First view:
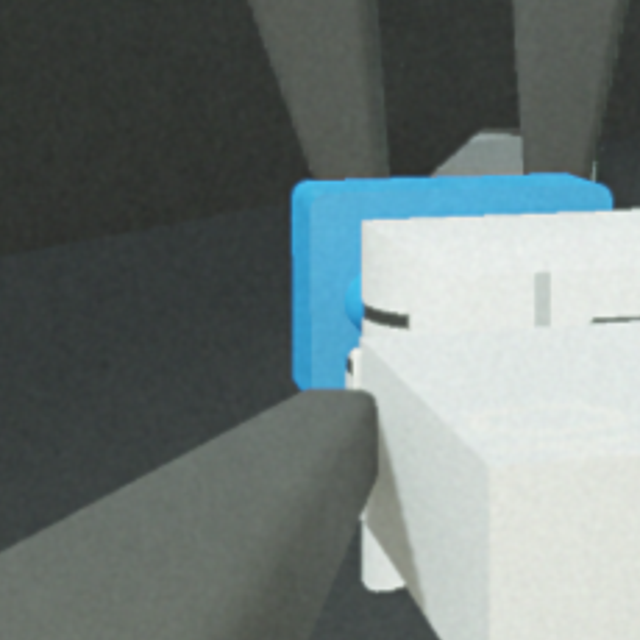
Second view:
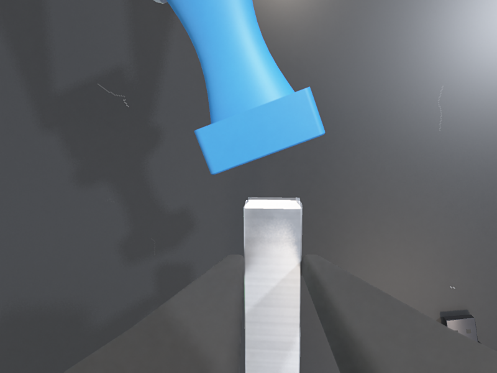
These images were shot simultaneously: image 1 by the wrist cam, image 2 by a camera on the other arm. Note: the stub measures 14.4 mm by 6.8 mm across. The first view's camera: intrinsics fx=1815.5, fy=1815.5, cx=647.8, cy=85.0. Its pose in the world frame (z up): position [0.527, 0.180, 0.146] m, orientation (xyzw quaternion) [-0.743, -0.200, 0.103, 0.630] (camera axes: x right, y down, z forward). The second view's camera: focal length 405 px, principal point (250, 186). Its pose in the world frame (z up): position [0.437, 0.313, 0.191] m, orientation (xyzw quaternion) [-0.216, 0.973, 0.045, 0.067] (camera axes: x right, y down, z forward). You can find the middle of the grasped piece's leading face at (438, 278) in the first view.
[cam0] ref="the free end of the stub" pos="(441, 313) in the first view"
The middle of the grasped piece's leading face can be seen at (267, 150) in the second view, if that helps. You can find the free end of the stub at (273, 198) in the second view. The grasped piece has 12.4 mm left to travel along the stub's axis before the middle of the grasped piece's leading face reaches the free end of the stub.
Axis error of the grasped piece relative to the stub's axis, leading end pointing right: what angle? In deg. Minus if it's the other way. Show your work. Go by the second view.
Leading end at (267, 150)
30 mm back along its center line: (221, 22)
If it were straight, that would be at (267, 13)
The difference has a component of 46.9 px left
At about 4.58 px/mm, that's 46.9 / 4.58 = 10.2 mm
Its tail end leans asin(10.2 / 30) = 20° that way, so its leading end points right
Answer: +20
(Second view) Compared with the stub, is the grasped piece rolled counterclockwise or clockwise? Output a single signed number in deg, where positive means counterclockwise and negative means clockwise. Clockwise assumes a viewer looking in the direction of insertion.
+3
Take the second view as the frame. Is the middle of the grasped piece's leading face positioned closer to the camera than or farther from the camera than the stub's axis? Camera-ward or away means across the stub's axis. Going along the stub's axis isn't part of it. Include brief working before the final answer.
The second view: leading end at (267, 150), stub at (273, 198)
The first view: leading end at (438, 278), stub at (441, 313)
Let g be the gap along the axis, d the offset away from the second view's camera, and s the offset to the right in the second view
s ≈ -1.3 mm
In the second view it looks 11.0 mm out along the axis: 0.98 g + 0.21 d = 11.0
In the first view it looks -2.4 mm out along the axis: 0.22 g + 0.82 d + 0.53 s = -2.4
Solving: g = 12.4 mm, d = -5.4 mm
Answer: Closer
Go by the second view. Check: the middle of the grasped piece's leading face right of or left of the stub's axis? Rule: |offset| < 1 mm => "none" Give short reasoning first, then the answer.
Leading end at (267, 150), stub at (273, 198)
Gap along the axis ≈ 12.4 mm
Pushed straight on, it lands at (267, 203)
Its miss has a component of 5.2 px left
Scale that way ≈ 4.13 px/mm
Offset = 5.2 / 4.13 = 1.3 mm
Answer: Left
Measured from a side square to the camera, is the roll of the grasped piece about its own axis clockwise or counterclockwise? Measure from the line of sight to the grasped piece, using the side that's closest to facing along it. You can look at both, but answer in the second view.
Clockwise
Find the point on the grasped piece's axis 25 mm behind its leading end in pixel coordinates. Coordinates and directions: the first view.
(511, 327)
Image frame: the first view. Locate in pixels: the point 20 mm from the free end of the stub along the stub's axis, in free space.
(412, 358)
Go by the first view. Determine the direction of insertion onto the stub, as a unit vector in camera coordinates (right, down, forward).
[0.01, -0.07, 1.00]
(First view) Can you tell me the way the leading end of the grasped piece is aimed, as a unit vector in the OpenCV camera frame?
[-0.33, -0.05, 0.94]
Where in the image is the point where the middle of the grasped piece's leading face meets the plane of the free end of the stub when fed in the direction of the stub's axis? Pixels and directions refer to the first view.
(454, 256)
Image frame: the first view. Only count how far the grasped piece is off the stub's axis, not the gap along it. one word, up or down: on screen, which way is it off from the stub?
up
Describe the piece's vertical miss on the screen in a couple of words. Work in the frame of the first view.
Too far up
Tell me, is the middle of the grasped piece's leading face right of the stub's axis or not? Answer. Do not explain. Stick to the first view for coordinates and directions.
Yes
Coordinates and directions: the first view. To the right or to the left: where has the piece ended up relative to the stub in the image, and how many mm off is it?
To the right, 1.3 mm
